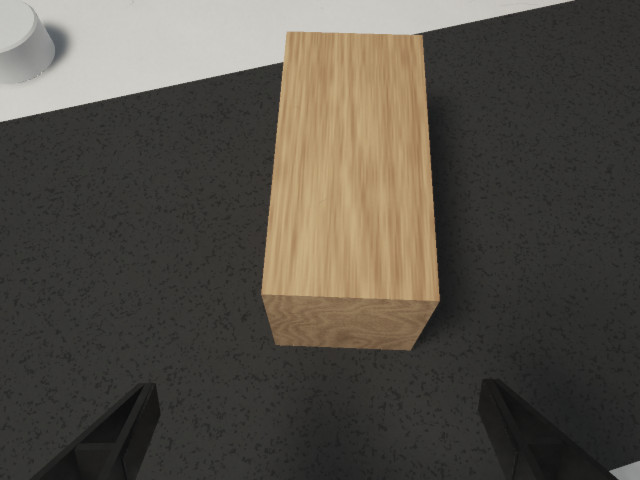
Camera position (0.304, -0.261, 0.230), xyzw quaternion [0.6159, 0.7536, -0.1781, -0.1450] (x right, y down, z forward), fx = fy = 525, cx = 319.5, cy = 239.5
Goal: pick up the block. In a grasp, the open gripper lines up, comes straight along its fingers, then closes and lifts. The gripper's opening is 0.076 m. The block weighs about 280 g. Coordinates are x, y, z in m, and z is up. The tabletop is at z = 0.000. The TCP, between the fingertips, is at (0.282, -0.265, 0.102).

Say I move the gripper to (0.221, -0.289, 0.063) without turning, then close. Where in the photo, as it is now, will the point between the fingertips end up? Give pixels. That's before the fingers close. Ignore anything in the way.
(289, 231)

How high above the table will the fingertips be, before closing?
0.063 m

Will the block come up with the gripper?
No
